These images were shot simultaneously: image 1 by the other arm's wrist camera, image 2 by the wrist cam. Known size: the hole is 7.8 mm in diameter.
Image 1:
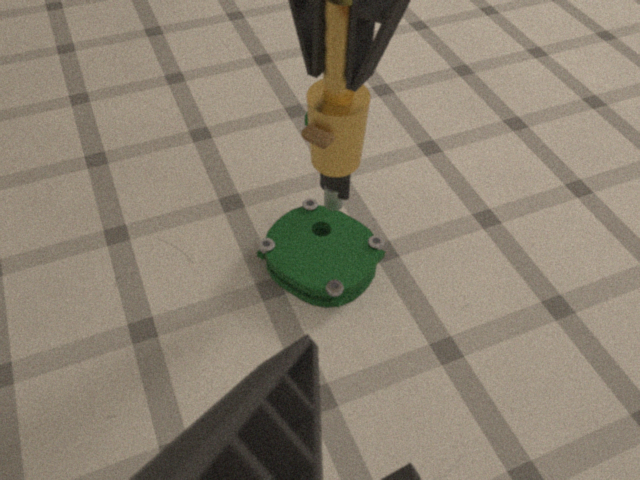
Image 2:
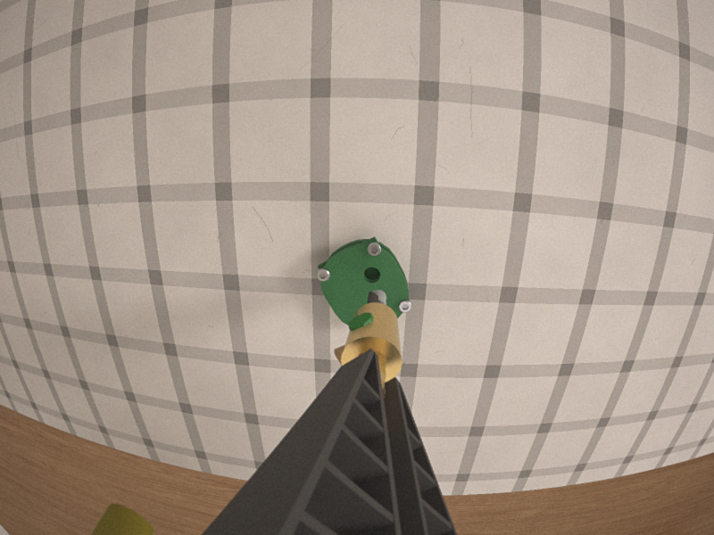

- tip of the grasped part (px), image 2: (377, 296)
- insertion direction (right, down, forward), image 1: [-0.02, 0.63, 0.77]
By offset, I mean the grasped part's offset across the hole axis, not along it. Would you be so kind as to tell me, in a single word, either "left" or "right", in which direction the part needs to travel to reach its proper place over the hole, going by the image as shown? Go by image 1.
left
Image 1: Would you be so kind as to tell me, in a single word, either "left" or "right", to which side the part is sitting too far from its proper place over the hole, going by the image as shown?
right
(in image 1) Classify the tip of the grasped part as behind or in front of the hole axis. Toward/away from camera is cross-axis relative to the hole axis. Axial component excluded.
in front
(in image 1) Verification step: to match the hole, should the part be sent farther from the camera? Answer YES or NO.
YES
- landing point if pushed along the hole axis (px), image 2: (378, 282)
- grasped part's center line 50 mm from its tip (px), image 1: (338, 88)
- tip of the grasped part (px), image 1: (333, 203)
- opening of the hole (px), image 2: (371, 275)
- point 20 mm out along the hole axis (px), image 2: (370, 293)
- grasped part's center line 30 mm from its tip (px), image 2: (374, 333)
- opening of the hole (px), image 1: (321, 229)
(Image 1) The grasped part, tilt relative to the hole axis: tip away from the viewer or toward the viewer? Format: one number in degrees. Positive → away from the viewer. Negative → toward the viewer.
1
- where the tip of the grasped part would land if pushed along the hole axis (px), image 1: (332, 232)
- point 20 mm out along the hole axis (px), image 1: (322, 191)
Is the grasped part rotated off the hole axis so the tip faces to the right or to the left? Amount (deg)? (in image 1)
right, 1°
